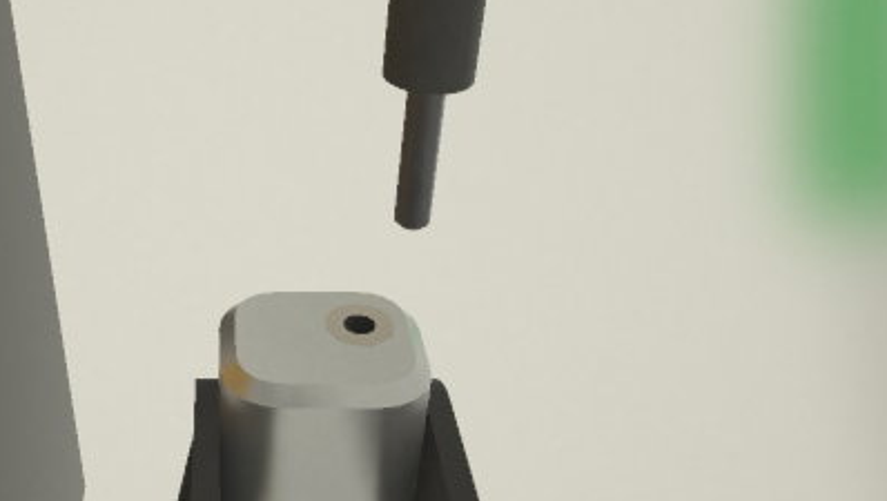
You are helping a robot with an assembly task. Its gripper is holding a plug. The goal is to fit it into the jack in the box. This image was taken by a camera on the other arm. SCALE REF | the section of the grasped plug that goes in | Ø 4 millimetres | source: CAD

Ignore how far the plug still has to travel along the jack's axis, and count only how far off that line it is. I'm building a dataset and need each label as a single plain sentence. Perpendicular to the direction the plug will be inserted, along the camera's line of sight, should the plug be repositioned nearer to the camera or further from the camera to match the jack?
It should be repositioned further from the camera.
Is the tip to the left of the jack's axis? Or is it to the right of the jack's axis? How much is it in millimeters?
Right, 5.0 mm
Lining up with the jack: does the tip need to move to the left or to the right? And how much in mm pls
Left, 5.0 mm
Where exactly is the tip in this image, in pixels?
[411, 223]
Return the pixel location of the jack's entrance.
[359, 324]
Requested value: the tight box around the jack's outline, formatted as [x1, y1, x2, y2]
[343, 315, 375, 334]
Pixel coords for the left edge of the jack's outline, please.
[343, 322]
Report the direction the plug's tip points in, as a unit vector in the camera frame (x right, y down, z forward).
[0.00, 0.87, 0.50]
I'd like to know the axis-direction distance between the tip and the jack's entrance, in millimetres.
23.5 mm
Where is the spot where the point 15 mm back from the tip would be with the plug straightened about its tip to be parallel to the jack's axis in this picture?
[425, 102]
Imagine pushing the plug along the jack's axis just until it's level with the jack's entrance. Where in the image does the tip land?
[392, 385]
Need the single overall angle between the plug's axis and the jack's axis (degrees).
0 degrees
